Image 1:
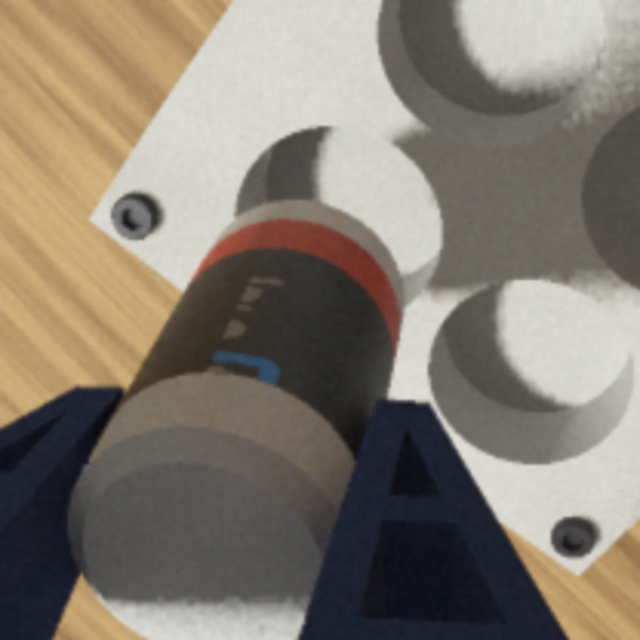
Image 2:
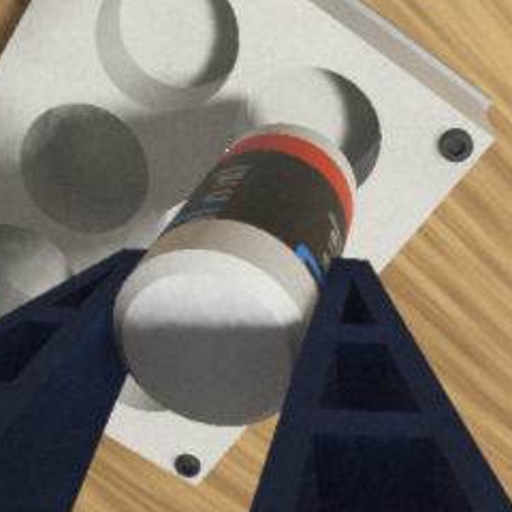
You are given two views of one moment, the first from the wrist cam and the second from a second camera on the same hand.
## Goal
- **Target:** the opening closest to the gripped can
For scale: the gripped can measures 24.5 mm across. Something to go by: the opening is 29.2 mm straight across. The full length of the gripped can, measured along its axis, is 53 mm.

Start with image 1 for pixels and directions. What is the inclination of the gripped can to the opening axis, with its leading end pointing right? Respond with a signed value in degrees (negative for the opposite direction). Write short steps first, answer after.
Leading end at (304, 290)
50 mm back along its center line: (208, 548)
If it were straight, that would be at (162, 526)
The difference has a component of 42.1 px right
At about 11.25 px/mm, that's 42.1 / 11.25 = 3.7 mm
Its rear end leans asin(3.7 / 50) = 4° that way, so its leading end points left
So: -4
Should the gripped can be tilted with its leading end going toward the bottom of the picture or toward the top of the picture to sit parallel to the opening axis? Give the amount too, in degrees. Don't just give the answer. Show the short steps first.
Leading end at (304, 290)
50 mm back along its center line: (208, 548)
If it were straight, that would be at (162, 526)
The difference has a component of 20.6 px toward the bottom of the picture
At about 10.14 px/mm, that's 20.6 / 10.14 = 2.0 mm
Its rear end leans asin(2.0 / 50) = 2° that way, so its leading end points toward the top of the picture
So: down, 2 degrees
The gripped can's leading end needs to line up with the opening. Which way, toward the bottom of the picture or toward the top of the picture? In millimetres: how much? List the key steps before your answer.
Leading end at (304, 290), opening at (336, 229)
Gap along the axis ≈ 23.1 mm
Pushed straight in, it lands at (345, 224)
Its miss has a component of 4.8 px toward the top of the picture
Scale that way ≈ 6.94 px/mm
Offset = 4.8 / 6.94 = 0.7 mm
So: down, 0.7 mm
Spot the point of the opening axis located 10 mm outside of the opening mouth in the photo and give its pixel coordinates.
(319, 255)
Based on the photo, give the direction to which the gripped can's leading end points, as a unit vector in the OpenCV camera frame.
[-0.01, -0.46, 0.89]
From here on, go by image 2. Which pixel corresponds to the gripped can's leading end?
(287, 188)
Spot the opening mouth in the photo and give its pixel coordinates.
(307, 138)
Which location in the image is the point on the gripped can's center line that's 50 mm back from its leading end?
(210, 341)
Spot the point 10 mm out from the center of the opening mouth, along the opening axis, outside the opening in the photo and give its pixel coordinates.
(302, 156)
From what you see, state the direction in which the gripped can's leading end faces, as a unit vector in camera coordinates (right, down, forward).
[0.01, -0.39, 0.92]
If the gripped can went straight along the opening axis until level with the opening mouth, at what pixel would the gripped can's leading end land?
(300, 141)
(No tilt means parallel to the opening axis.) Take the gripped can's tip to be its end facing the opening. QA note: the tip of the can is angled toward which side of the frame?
Right
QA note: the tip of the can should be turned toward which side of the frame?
Left
